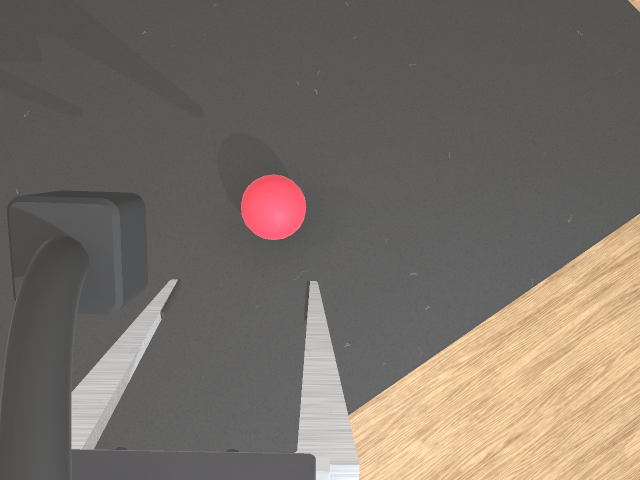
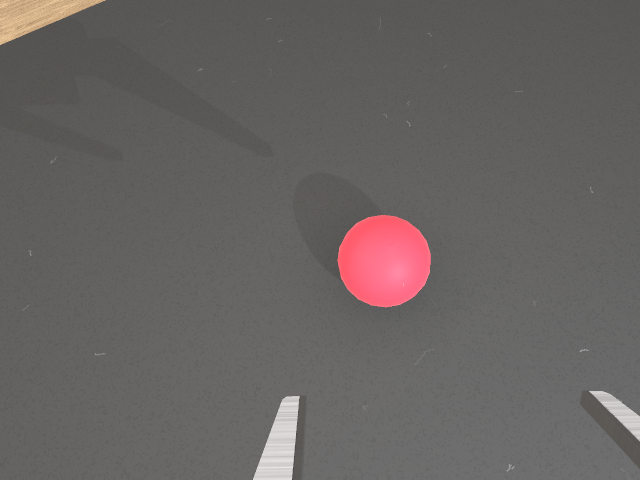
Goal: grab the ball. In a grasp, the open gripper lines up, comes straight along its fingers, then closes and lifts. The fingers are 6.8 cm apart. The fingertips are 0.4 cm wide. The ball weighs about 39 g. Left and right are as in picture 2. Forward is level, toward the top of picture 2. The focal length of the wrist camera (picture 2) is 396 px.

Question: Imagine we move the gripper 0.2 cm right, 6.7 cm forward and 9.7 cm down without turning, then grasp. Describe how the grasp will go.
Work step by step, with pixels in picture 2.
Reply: Open fingertips: [322, 275] and [447, 272]
Their height above the table: 2.4 cm
Way in: clear.
The fingers overlap it by 2.1 cm from their tips.
Width at the pads: 4.7 cm
Once gripped, the pads press on it about 10° from head-on.
Weight: about 39 g
Center of mass: [383, 260]
The pads can hold that.
Answer: It's held firmly, and lifts cleanly.

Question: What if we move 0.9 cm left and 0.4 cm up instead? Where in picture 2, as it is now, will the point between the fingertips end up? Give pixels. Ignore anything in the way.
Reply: [408, 398]
